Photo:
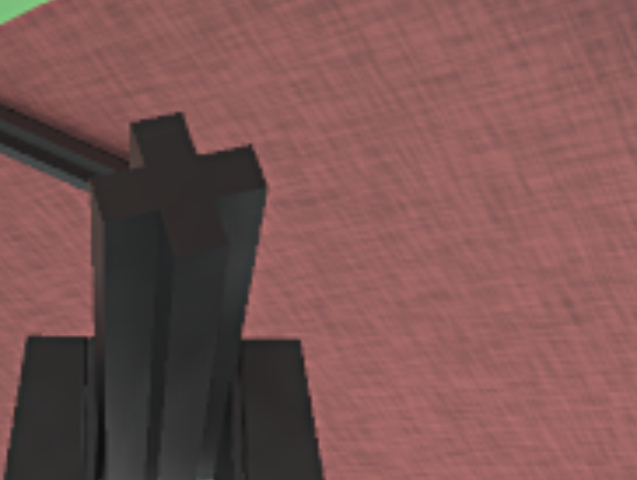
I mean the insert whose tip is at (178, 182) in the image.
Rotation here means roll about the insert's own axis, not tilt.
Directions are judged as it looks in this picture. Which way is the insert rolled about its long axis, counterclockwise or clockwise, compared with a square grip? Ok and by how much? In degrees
counterclockwise, 15°

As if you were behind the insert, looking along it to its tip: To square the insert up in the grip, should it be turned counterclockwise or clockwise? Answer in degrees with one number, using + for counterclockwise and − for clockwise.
+15

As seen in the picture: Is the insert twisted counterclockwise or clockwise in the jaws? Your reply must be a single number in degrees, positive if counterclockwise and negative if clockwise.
+15

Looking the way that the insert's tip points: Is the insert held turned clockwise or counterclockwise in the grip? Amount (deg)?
clockwise, 15°
